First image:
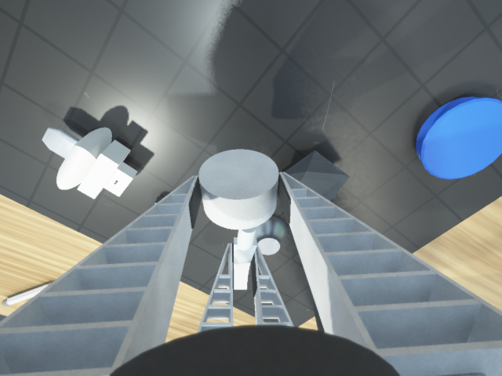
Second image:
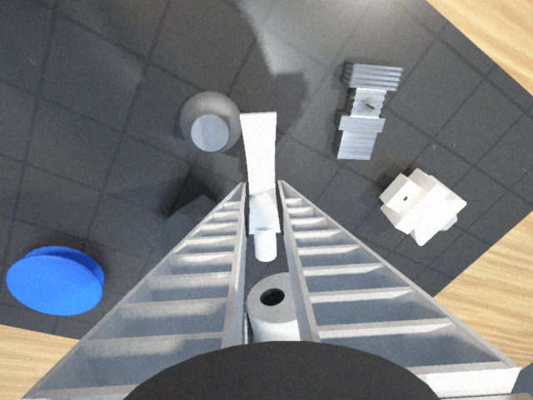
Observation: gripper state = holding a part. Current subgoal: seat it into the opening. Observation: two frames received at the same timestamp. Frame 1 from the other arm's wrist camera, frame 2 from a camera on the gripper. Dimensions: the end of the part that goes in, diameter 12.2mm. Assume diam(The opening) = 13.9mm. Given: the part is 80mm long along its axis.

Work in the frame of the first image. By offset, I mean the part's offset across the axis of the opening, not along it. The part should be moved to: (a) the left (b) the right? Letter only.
b

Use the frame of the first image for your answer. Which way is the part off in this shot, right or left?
It's off to the left.

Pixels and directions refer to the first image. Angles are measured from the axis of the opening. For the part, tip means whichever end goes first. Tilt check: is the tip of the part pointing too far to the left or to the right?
right

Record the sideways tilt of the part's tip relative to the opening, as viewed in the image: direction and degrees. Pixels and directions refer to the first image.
Right, 8°

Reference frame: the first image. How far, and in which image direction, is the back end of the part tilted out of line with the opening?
8° to the left

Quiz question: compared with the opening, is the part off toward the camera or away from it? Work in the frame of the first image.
Away from it

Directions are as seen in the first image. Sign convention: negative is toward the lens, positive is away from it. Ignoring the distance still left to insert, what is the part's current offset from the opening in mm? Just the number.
3.2
